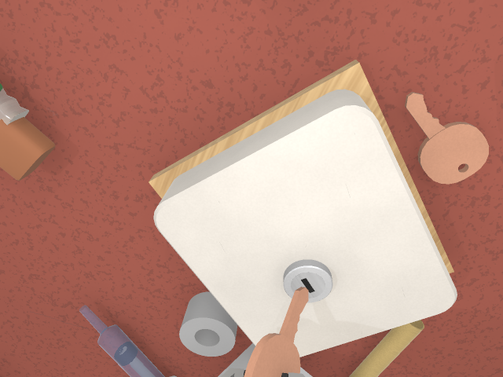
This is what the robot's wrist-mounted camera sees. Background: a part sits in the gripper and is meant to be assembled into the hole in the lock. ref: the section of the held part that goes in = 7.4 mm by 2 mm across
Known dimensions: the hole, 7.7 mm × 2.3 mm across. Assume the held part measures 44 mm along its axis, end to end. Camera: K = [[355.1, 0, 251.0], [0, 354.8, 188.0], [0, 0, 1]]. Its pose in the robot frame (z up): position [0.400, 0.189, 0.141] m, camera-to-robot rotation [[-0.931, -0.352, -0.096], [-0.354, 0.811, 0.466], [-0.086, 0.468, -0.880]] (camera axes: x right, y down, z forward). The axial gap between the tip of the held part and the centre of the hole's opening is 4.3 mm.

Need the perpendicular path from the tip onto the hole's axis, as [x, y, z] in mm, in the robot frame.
[-2.4, 1.7, 0.0]

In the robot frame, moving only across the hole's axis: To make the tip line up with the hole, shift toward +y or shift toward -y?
+y

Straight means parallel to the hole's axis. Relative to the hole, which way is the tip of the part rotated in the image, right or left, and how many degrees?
Right, 21.9 degrees

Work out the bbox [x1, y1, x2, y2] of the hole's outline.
[300, 277, 315, 293]

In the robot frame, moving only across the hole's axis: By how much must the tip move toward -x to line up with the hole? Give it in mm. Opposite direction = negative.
+2

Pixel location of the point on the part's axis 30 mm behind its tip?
(275, 369)

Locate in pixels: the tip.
(304, 288)

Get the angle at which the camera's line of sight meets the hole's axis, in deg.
43.1 degrees

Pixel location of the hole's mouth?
(307, 285)

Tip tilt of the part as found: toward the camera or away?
As found, the tip is tilted 22.8° toward the camera.

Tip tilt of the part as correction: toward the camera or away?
As correction, the tip should be tilted 22.8° away from the camera.

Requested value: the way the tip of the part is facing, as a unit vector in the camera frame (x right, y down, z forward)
[0.40, -0.74, 0.54]

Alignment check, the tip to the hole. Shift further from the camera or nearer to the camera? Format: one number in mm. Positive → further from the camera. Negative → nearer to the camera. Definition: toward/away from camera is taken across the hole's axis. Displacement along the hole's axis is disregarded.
+3

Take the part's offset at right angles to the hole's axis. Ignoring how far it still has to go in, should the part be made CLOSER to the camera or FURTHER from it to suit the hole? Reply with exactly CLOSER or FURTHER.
FURTHER

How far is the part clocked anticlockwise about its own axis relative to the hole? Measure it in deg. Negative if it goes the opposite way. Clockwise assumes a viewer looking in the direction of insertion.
-1.1

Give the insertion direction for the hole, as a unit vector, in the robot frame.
[0.00, 0.00, -1.00]

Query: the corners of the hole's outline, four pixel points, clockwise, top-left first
(300, 279), (305, 277), (315, 291), (309, 293)

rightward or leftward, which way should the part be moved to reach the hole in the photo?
rightward

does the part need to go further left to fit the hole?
no

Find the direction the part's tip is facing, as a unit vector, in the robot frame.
[-0.16, -0.49, -0.86]

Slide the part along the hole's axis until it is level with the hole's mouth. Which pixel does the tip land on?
(304, 280)

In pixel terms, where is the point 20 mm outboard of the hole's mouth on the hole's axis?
(311, 327)
